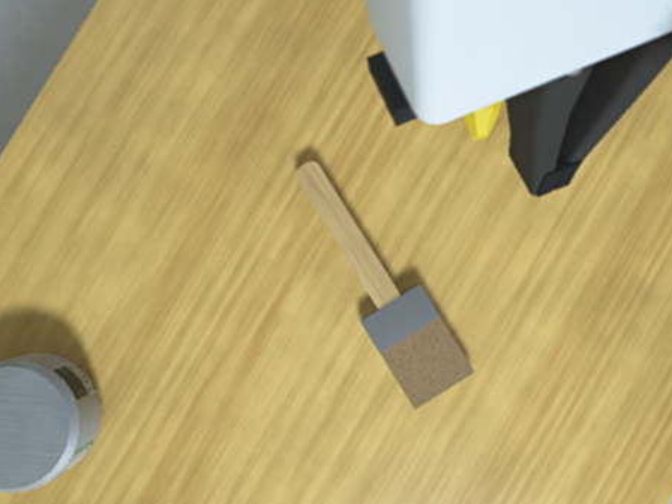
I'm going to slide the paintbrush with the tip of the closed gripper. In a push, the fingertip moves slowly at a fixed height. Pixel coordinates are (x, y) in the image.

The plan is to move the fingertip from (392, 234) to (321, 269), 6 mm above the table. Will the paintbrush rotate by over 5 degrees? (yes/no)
yes
